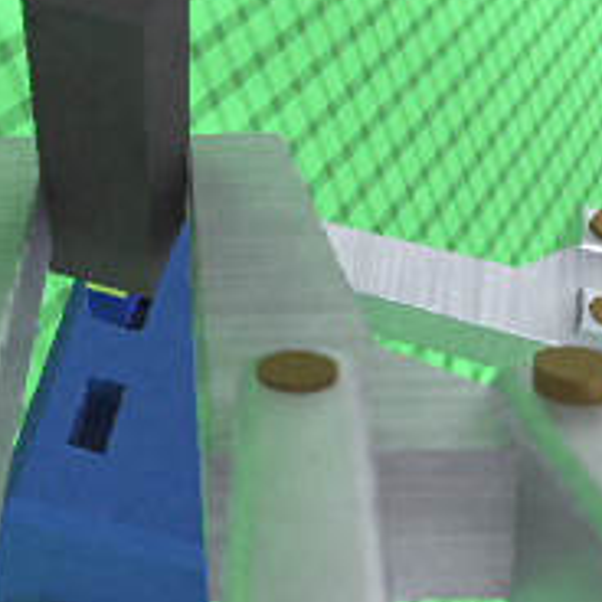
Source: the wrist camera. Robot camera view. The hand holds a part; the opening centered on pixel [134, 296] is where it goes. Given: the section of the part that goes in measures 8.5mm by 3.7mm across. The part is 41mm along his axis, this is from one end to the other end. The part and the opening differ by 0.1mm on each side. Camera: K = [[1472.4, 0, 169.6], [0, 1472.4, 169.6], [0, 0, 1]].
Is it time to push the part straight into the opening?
Not yet. Tilt the part's rear end 6 deg right, pivoting on its tip. Turn it 5 deg counterclockwise, as seen from its rear end. Move the part 1.2 mm right and 13.2 mm to the far side. Then push it straight in.
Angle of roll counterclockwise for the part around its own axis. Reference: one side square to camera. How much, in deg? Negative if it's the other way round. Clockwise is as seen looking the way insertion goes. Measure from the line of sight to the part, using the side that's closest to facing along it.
-22
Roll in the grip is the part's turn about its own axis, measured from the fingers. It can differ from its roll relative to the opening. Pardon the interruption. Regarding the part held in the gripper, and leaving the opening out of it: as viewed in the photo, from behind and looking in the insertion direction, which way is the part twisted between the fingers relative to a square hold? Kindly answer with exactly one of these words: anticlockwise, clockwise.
clockwise
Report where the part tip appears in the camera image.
(123,290)
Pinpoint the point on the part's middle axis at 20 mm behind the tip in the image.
(116,148)
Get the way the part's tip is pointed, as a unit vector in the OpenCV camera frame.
[0.01, 0.67, 0.74]
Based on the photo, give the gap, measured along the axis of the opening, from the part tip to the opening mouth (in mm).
19.2
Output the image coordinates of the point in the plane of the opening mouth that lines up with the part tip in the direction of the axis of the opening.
(110,395)
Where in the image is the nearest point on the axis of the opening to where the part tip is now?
(148,187)
